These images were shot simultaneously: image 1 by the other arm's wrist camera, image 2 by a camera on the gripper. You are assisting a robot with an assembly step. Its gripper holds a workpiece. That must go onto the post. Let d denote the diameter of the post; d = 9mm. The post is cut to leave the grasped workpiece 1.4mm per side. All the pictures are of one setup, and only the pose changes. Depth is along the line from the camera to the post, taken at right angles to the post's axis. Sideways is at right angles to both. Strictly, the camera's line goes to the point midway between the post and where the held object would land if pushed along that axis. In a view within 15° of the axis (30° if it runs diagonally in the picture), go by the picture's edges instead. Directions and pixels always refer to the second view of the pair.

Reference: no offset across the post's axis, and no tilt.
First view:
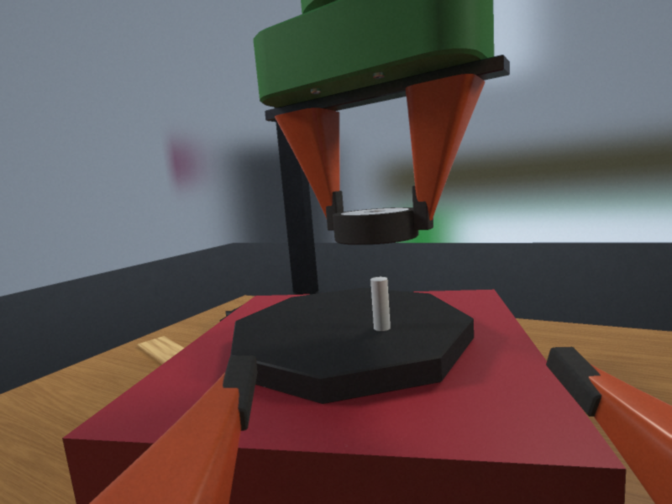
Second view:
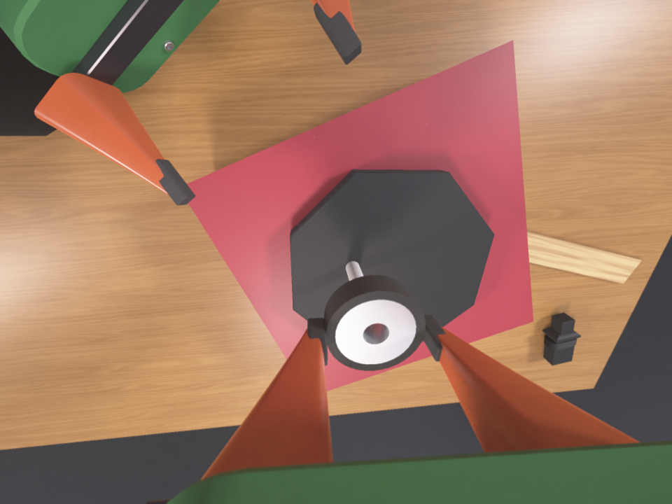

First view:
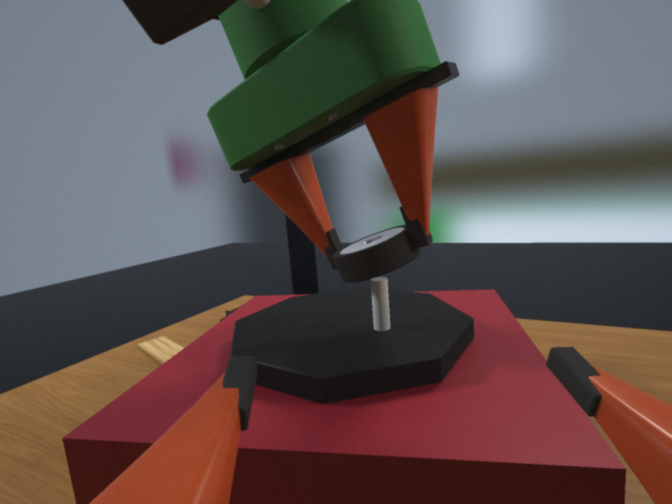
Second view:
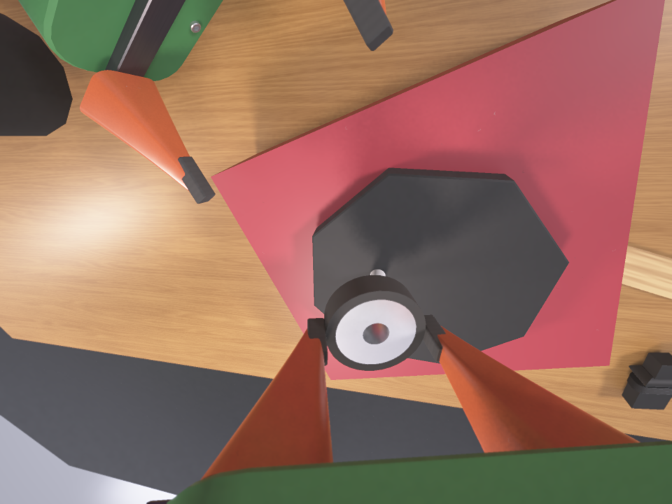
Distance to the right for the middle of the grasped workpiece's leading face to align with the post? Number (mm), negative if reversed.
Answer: 3.3
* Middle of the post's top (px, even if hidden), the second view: (376, 307)
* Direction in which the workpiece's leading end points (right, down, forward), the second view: [-0.07, -0.40, 0.91]

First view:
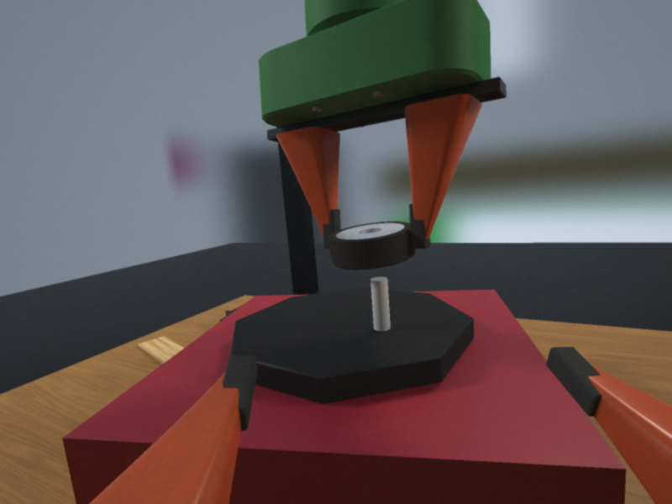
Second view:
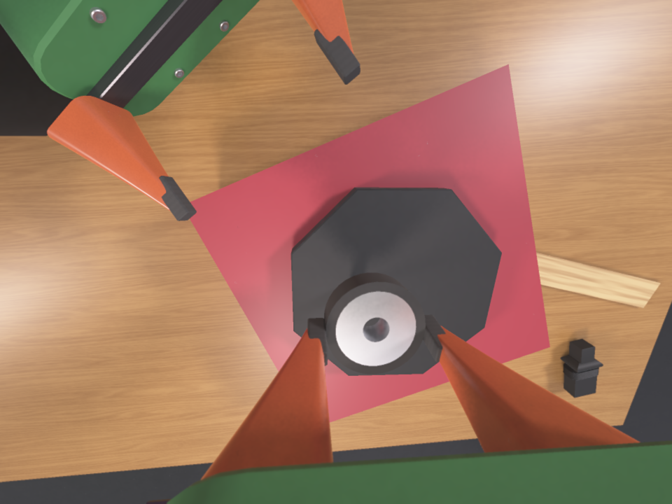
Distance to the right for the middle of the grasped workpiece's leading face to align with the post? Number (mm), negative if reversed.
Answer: -1.7
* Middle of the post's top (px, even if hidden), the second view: (363, 308)
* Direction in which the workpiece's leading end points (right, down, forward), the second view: [-0.07, -0.21, 0.97]

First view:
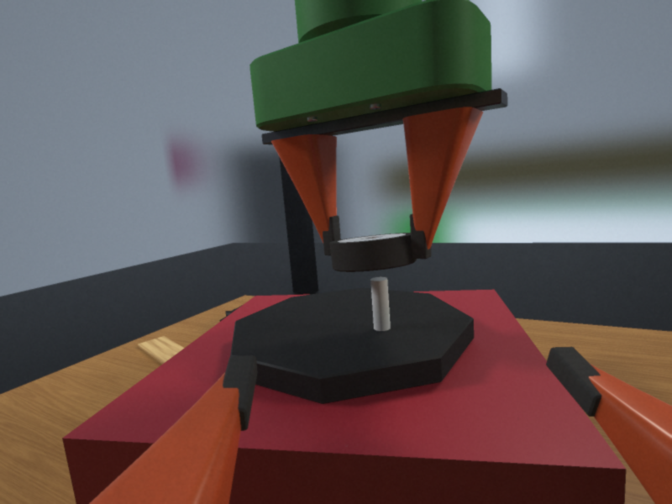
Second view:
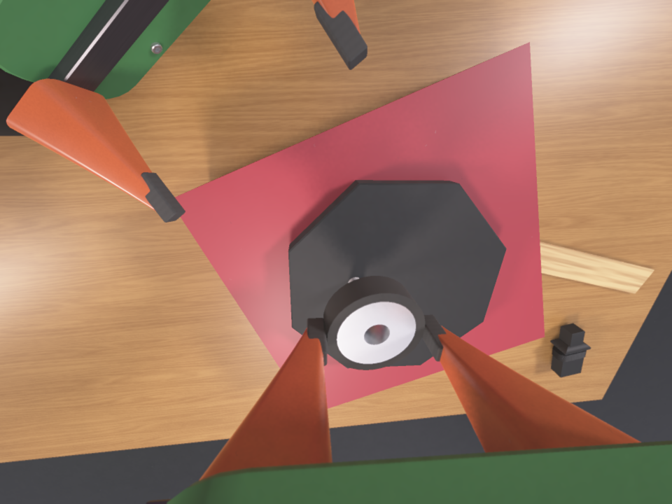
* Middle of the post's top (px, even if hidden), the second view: (364, 310)
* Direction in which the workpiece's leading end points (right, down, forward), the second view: [-0.14, -0.44, 0.89]

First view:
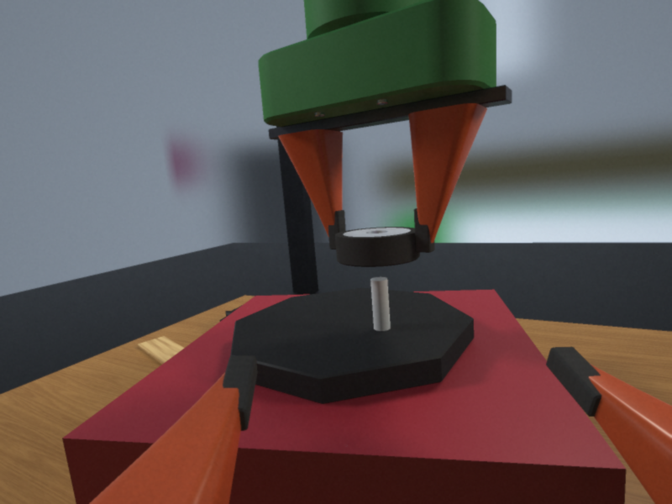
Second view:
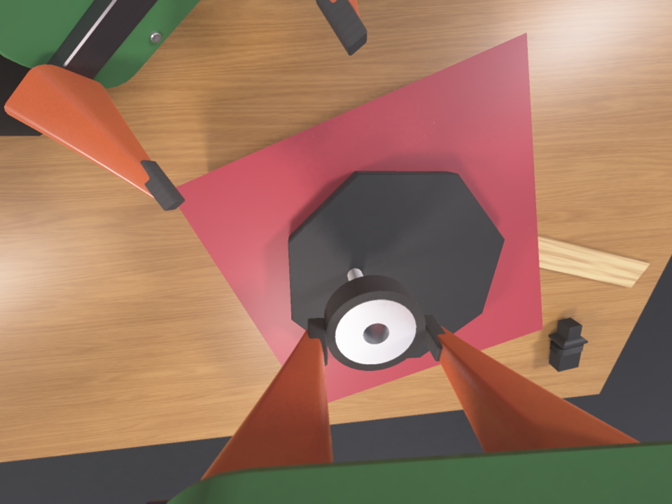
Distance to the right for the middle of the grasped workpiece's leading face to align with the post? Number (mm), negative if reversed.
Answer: 0.1
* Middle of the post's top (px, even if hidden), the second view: (364, 300)
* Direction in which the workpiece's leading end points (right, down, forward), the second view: [-0.07, -0.40, 0.91]
